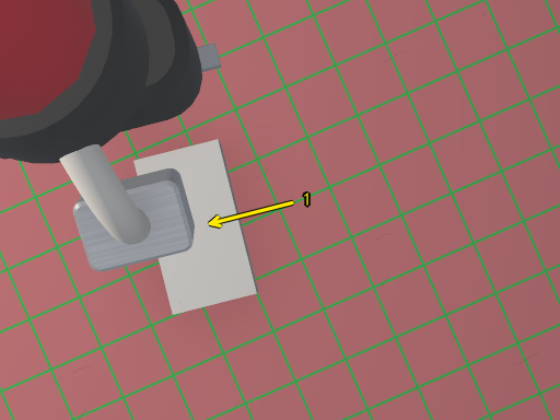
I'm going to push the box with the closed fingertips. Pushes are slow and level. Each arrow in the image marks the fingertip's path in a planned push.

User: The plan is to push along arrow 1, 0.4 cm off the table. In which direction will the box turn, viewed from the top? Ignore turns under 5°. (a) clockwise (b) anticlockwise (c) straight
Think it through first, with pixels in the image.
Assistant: The push goes from (292, 202) to (210, 223).
In the image, it goes mostly left.
The center of mass is at (197, 227).
The push's line passes through the center of mass.
Pushing left, through the center of mass, slides it with almost no turn.
Answer: c
